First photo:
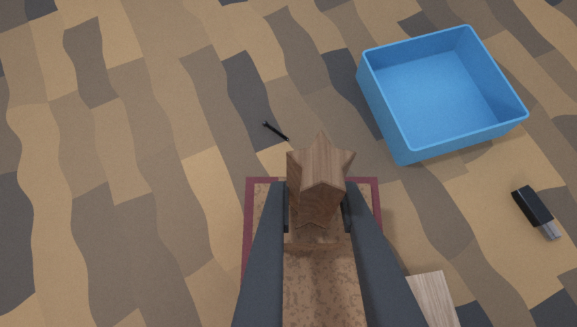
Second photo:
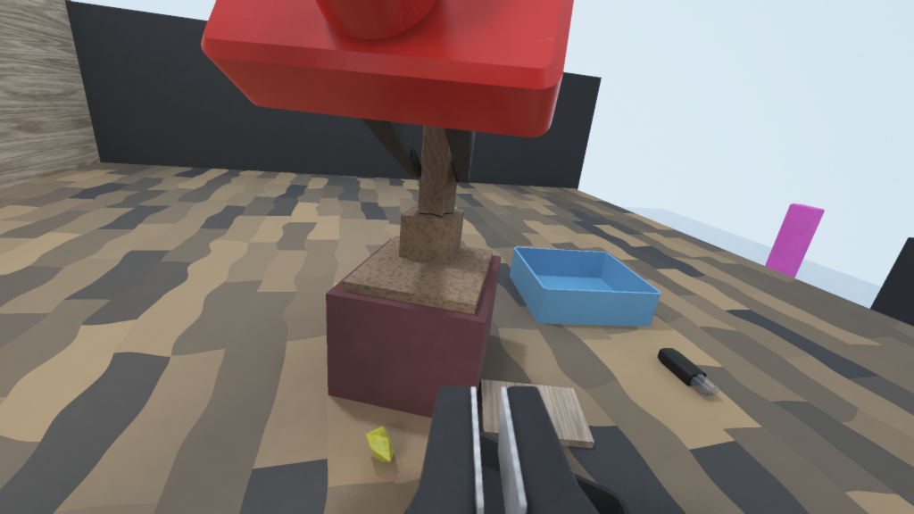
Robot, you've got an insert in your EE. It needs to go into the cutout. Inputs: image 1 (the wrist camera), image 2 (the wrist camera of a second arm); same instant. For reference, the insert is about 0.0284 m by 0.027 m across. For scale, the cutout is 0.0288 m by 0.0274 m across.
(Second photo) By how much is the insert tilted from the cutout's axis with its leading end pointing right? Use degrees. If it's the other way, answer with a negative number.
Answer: 0
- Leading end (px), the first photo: [310, 208]
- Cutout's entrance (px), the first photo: [310, 208]
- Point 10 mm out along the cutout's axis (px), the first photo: [311, 204]
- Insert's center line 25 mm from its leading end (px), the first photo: [313, 197]
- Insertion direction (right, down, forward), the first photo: [0.00, 0.37, 0.93]
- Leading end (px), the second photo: [434, 211]
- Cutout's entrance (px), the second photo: [434, 212]
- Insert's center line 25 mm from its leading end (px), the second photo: [437, 178]
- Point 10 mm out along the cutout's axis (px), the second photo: [435, 199]
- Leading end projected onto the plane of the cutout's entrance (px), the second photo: [434, 212]
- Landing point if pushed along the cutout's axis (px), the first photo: [310, 209]
